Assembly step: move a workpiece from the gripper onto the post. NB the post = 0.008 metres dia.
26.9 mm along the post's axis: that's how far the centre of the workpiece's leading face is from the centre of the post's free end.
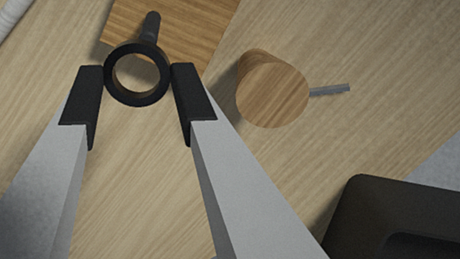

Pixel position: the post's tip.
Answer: [147, 41]
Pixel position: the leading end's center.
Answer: [138, 70]
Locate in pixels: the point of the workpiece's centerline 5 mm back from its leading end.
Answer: [136, 76]
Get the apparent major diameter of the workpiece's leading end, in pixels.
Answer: 67 px
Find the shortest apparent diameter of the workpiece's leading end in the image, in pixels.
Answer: 61 px
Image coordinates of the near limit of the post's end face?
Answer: [149, 34]
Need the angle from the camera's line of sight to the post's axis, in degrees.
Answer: 17°
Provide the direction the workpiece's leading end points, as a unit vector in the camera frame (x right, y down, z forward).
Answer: [0.11, -0.35, 0.93]
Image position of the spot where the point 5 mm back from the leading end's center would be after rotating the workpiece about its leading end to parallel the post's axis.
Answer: [136, 75]
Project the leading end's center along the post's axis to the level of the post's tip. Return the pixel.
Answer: [144, 47]
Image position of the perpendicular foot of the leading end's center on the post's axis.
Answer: [141, 64]
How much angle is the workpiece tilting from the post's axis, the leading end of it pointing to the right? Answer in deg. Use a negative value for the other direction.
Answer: 2
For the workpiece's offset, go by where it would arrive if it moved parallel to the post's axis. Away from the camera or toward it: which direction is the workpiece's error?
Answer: Away from the camera.
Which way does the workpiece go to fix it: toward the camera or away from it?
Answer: Toward the camera, 2.7 mm.
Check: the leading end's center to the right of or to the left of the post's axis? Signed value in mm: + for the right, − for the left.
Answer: -0.5
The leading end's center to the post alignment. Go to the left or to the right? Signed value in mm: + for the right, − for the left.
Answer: 0.5
